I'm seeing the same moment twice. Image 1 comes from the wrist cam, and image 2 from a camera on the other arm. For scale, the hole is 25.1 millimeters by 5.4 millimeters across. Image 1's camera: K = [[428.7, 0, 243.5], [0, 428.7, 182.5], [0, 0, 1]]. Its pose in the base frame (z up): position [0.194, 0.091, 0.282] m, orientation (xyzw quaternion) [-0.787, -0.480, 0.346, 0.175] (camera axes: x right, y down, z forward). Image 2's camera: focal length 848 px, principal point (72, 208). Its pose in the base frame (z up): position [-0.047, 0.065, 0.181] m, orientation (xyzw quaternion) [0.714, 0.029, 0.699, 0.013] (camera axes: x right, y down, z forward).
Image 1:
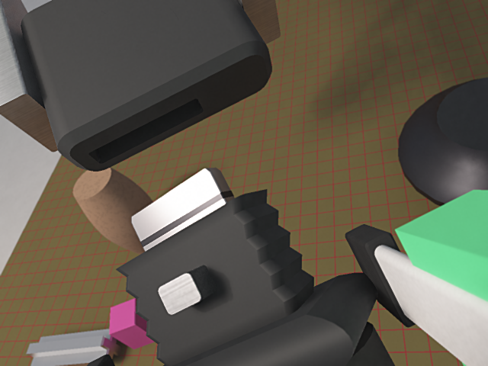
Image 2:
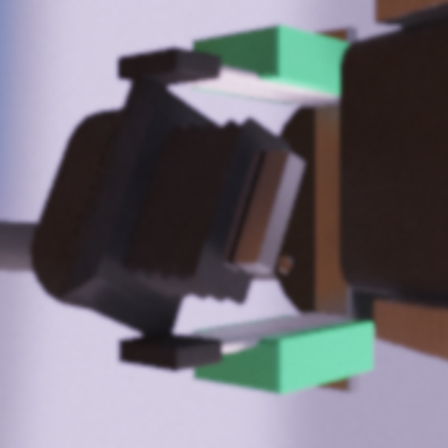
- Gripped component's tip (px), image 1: (172, 192)
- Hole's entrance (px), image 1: (147, 132)
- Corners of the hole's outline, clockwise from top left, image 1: (87, 153), (197, 97), (204, 111), (100, 164)
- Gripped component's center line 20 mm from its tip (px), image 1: (211, 272)
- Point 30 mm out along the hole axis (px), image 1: (200, 258)
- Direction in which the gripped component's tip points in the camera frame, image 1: [-0.46, -0.88, 0.15]
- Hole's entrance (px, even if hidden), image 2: (364, 199)
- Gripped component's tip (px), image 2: (281, 211)
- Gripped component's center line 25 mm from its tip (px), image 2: (192, 209)
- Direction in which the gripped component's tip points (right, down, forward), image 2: [0.58, 0.01, -0.81]
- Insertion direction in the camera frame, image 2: [0.34, 0.00, -0.94]
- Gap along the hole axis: 8.9 mm
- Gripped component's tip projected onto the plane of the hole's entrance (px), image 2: (308, 211)
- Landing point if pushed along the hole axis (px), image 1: (159, 162)

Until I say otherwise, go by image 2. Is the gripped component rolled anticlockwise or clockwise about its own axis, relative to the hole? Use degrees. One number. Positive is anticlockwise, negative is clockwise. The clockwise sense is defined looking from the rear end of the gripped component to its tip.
23.6

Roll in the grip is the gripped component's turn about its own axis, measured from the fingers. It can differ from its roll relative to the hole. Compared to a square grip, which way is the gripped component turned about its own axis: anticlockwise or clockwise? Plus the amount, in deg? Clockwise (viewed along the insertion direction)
Anticlockwise, 23.5 deg

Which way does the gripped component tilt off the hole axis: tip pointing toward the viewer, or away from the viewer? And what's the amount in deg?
Away, 15.8 deg

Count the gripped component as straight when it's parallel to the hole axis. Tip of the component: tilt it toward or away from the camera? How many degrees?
Toward, 15.8°

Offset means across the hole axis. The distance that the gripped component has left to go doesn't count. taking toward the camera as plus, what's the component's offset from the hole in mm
+12.7 mm

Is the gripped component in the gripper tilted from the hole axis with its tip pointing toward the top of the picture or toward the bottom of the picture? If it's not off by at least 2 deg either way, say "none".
none

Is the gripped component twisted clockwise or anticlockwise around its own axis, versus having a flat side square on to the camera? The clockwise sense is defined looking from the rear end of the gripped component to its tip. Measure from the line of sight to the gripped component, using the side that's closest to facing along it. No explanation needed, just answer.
Anticlockwise
